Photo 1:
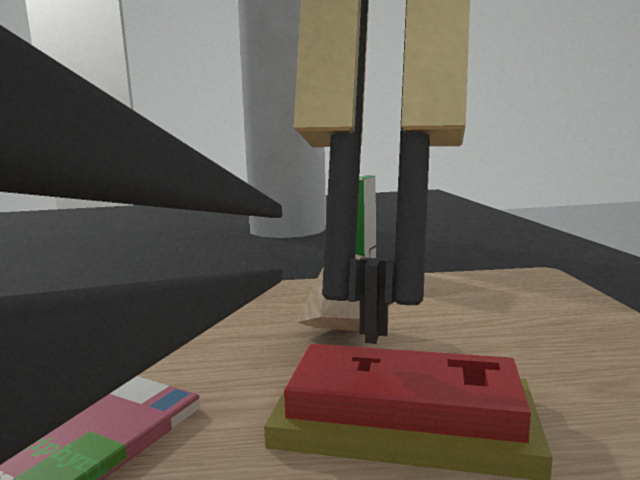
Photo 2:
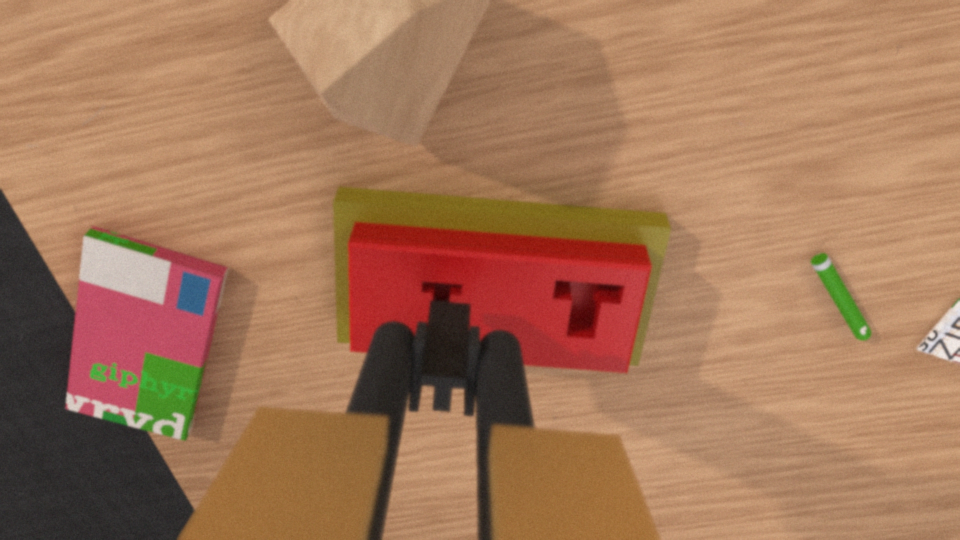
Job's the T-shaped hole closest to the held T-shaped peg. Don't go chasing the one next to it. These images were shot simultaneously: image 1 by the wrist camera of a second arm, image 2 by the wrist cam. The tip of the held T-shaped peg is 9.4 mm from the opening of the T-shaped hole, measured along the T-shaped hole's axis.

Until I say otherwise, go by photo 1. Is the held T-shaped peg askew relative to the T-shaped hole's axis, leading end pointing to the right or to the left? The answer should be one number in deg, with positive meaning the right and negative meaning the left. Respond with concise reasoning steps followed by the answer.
Leading end at (372, 337)
20 mm back along its center line: (372, 281)
If it were straight, that would be at (372, 281)
The difference has a component of 0.7 px to the right
At about 3.02 px/mm, that's 0.7 / 3.02 = 0.2 mm
Its tail end leans asin(0.2 / 20) = 1° that way, so its leading end points to the left
Answer: -1
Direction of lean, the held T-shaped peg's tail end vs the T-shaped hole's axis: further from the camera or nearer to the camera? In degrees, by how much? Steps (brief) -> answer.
If it were straight, the held T-shaped peg would be seen about 66° from end-on
It's seen about 66° from end-on
Its tail end leans 66 - 66 = 0°
Answer: 0°
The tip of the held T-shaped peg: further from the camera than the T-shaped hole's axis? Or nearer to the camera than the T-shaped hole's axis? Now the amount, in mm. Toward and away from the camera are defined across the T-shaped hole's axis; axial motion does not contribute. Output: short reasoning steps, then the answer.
Photo 1: leading end at (372, 337), T-shaped hole at (364, 364)
Photo 2: leading end at (449, 318), T-shaped hole at (441, 299)
Let g be the gap along the axis, d the offset away from photo 1's camera, and s the offset to the right in photo 1
s ≈ 2.7 mm
In photo 1 it looks 8.9 mm out along the axis: 0.89 g + 0.46 d = 8.9
In photo 2 it looks 4.2 mm out along the axis: 0.58 g - 0.8 d - 0.15 s = 4.2
Solving: g = 9.4 mm, d = 1.1 mm
Answer: Further, 1.1 mm
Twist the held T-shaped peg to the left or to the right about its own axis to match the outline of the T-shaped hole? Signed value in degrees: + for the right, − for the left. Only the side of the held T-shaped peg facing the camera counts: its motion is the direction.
1
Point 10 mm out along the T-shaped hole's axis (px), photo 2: (438, 323)
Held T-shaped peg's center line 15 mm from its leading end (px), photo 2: (445, 358)
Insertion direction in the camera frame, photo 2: [0.03, -0.54, 0.84]
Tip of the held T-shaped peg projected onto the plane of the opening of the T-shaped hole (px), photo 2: (451, 295)
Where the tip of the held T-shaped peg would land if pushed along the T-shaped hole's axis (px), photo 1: (372, 363)
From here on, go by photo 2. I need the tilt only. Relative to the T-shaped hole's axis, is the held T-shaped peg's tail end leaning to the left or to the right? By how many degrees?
Right, 1°
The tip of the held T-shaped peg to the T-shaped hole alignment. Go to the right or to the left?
Left
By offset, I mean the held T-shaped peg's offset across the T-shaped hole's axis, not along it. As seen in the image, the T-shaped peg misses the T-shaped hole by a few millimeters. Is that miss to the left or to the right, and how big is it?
To the right, 2.5 mm
